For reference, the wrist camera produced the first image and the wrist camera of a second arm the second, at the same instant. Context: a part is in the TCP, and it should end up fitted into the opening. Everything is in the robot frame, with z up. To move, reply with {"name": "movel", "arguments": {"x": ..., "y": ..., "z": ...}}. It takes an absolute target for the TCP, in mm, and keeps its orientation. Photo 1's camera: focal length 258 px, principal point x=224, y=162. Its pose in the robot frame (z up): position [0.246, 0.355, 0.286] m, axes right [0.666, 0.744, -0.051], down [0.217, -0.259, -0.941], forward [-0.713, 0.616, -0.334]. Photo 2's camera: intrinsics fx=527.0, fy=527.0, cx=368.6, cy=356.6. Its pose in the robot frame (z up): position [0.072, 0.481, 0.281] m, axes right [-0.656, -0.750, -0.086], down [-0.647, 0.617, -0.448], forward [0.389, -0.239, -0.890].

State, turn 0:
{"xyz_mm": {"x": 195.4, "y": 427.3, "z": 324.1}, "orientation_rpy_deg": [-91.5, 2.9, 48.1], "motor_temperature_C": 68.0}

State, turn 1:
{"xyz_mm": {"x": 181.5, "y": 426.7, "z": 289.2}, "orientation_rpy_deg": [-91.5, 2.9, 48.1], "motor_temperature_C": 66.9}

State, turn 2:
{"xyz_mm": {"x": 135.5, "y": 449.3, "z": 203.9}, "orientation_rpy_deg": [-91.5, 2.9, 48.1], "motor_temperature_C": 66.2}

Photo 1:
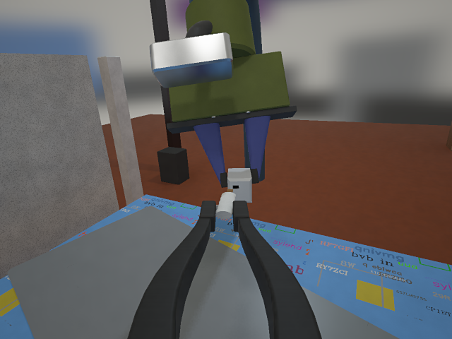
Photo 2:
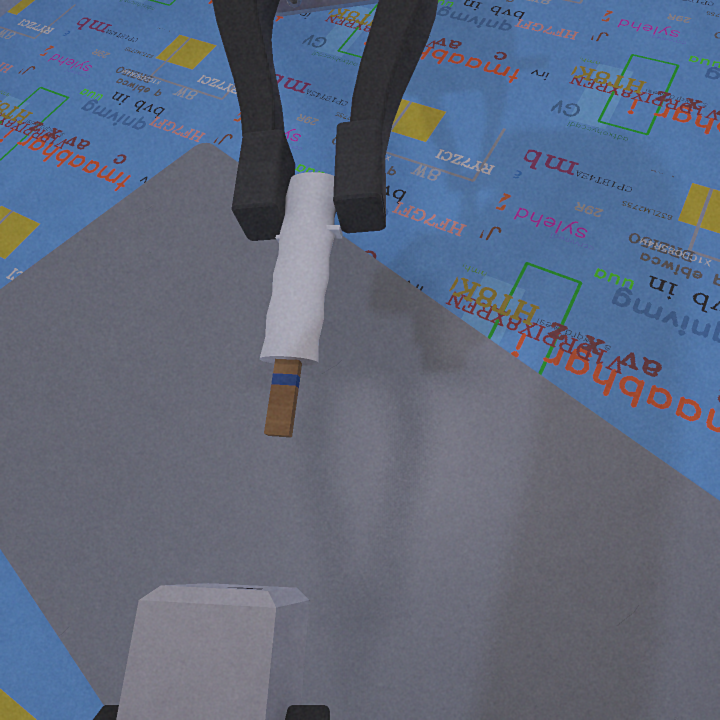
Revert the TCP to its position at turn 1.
{"name": "movel", "arguments": {"x": 181.5, "y": 426.7, "z": 289.2}}
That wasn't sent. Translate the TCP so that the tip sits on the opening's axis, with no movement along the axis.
{"name": "movel", "arguments": {"x": 138.8, "y": 452.0, "z": 197.4}}
